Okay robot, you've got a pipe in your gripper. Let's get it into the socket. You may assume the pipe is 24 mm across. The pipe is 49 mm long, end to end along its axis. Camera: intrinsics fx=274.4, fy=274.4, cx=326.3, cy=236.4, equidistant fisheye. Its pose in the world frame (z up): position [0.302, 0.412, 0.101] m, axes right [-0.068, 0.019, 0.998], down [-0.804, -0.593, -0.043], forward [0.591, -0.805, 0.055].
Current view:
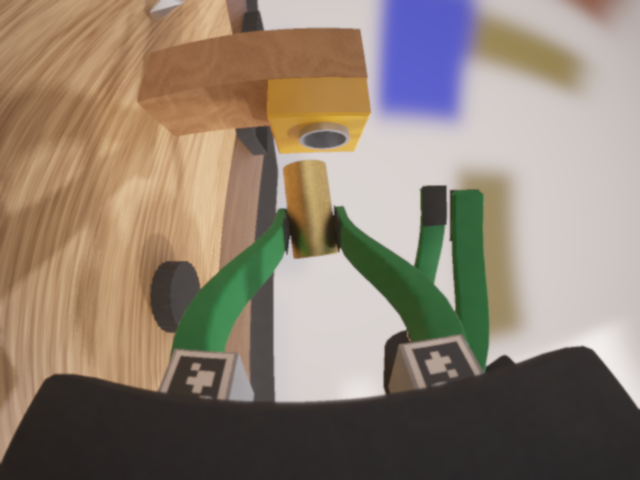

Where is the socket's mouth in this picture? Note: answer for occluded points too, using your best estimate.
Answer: (324, 140)
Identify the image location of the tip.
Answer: (304, 167)
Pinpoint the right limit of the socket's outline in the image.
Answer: (346, 139)
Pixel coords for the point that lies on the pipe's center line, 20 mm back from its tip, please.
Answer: (308, 202)
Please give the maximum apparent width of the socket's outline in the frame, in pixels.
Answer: 44
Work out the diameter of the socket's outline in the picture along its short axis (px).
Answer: 17
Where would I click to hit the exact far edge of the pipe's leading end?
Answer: (305, 173)
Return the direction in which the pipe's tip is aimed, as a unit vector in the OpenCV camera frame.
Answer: [-0.13, -0.99, 0.05]
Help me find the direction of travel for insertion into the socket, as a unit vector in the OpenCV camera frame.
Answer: [-0.05, -1.00, 0.06]
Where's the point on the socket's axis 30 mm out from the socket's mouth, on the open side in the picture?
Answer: (326, 191)
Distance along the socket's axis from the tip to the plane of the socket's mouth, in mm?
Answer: 15.4 mm
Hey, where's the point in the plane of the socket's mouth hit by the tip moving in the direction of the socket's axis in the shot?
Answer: (303, 141)
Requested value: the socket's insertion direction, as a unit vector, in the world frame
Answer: [0.84, 0.55, 0.00]
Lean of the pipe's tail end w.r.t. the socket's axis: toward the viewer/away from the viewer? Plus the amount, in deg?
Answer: 0 degrees
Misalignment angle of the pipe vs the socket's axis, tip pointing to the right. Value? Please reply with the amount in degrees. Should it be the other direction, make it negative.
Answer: -5
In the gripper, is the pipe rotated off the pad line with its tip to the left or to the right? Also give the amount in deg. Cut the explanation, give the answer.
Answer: 5 degrees left
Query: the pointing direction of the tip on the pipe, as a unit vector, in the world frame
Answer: [0.83, 0.54, -0.09]
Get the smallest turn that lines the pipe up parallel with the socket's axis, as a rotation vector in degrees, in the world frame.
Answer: [3, -4, 0]
